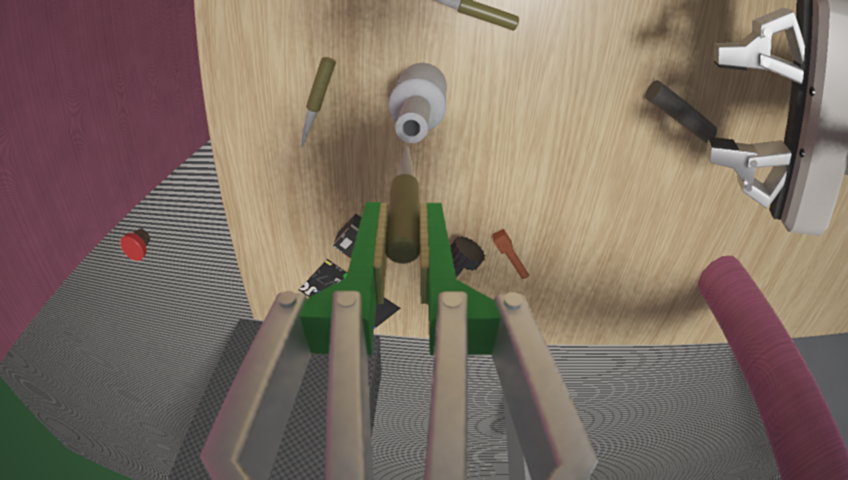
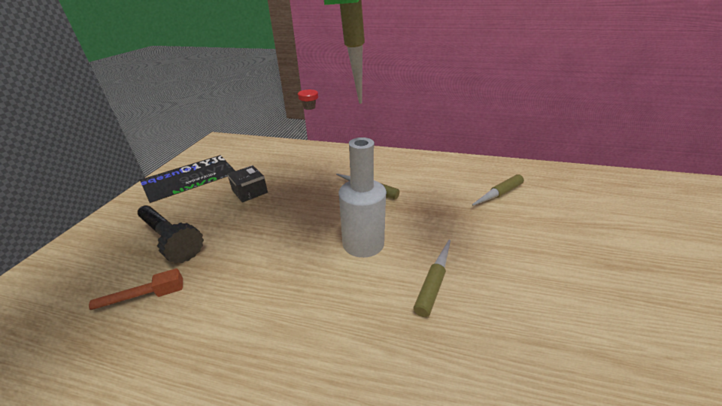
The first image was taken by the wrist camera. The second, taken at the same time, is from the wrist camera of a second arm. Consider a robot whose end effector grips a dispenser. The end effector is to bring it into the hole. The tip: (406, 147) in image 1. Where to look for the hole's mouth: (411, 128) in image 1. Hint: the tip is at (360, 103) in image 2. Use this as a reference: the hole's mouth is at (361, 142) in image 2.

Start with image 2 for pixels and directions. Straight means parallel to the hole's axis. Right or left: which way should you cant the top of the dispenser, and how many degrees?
Right, 4 degrees
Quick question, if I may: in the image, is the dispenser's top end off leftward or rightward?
It is off 4° leftward.
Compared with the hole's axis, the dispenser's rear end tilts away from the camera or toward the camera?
Toward
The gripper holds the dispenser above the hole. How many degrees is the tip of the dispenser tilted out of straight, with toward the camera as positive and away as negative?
-4°
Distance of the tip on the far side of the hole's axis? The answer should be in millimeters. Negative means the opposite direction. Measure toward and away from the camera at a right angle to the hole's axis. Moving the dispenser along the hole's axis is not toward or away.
-0.1
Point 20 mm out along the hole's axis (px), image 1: (407, 143)
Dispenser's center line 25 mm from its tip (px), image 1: (405, 176)
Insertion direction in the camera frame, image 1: [0.05, -0.56, 0.82]
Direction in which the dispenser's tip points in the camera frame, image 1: [-0.03, -0.62, 0.79]
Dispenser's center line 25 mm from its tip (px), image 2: (356, 58)
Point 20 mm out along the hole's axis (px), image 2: (360, 112)
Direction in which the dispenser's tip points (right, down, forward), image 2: [0.09, 0.76, 0.64]
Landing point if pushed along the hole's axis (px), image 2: (361, 143)
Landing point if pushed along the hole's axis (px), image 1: (411, 128)
